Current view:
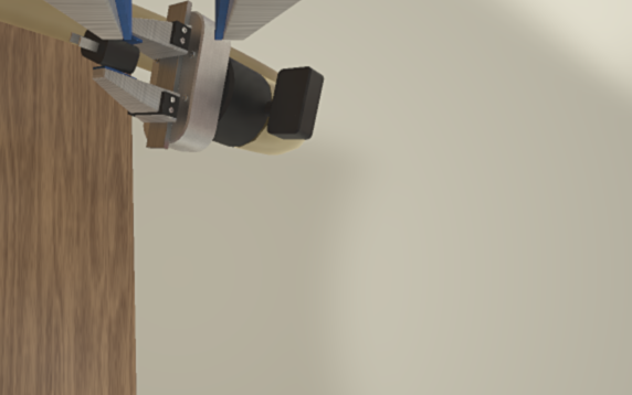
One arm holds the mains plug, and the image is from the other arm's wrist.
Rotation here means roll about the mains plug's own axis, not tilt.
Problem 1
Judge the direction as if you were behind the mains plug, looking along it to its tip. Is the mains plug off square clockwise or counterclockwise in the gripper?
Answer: Counterclockwise
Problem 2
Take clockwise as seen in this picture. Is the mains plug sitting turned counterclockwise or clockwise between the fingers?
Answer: Clockwise
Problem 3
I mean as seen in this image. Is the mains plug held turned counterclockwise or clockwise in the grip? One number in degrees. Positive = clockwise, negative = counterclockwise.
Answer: 20
